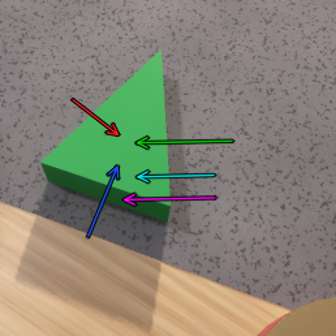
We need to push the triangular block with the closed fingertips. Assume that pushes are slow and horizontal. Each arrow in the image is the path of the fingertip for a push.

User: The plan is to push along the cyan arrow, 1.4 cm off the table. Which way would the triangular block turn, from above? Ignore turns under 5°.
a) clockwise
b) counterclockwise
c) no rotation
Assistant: a
